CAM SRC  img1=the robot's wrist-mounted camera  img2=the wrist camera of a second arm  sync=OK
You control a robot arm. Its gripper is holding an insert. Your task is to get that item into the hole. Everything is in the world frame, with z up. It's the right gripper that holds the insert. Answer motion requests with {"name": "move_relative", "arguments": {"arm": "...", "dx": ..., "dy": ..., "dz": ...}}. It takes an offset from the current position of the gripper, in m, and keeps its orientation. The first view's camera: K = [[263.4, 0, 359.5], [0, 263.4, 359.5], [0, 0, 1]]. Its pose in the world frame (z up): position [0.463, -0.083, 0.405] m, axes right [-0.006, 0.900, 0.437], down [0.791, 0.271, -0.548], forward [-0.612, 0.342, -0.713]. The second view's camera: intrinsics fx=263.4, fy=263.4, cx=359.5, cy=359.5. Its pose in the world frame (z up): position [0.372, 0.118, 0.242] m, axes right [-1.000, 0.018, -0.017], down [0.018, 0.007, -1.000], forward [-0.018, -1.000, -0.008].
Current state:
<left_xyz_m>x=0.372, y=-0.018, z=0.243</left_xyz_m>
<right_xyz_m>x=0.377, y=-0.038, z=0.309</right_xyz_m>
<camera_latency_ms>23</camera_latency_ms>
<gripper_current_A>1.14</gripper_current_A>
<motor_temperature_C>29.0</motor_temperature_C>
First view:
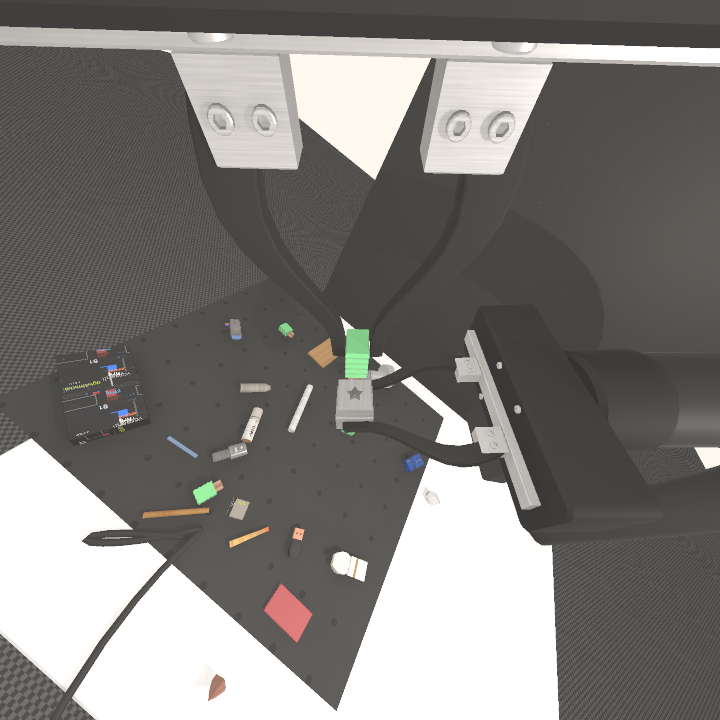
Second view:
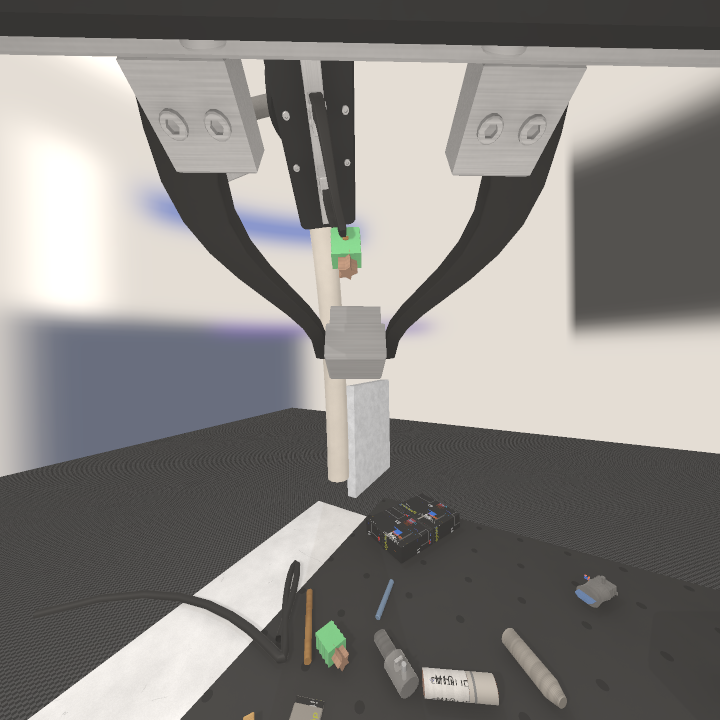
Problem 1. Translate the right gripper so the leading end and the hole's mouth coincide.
{"name": "move_relative", "arguments": {"arm": "right", "dx": -0.004, "dy": 0.012, "dz": -0.027}}
